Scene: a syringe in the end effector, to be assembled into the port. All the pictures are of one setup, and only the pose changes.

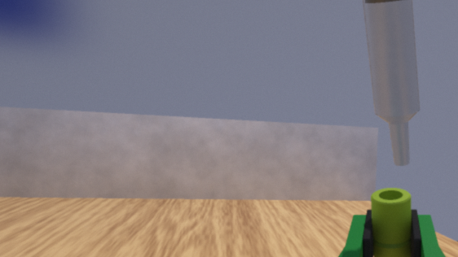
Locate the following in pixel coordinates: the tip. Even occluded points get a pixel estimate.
[402, 163]

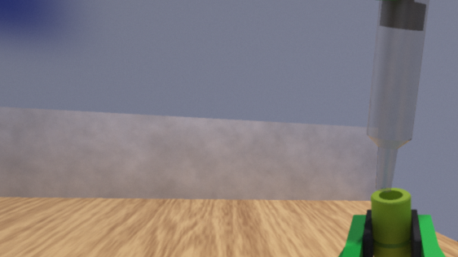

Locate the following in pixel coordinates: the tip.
[383, 190]

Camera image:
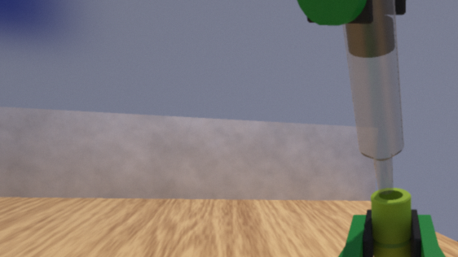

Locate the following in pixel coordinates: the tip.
[385, 190]

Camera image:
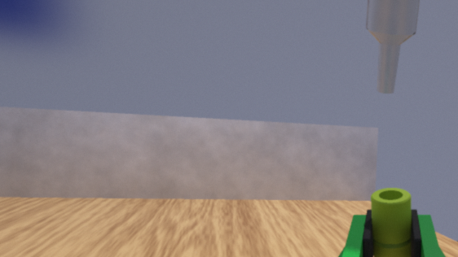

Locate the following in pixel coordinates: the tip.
[385, 91]

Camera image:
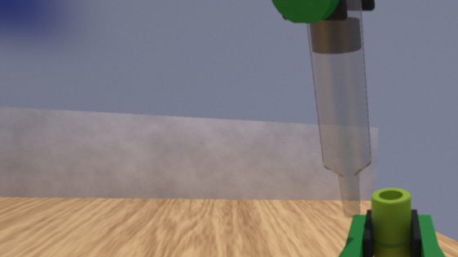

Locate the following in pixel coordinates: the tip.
[352, 214]

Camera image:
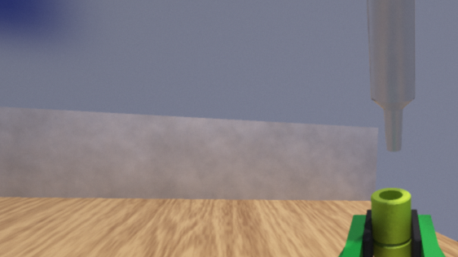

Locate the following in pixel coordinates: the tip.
[394, 149]

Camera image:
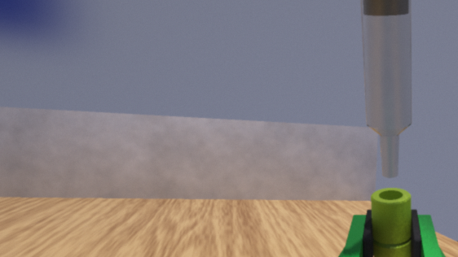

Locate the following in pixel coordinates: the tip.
[390, 175]
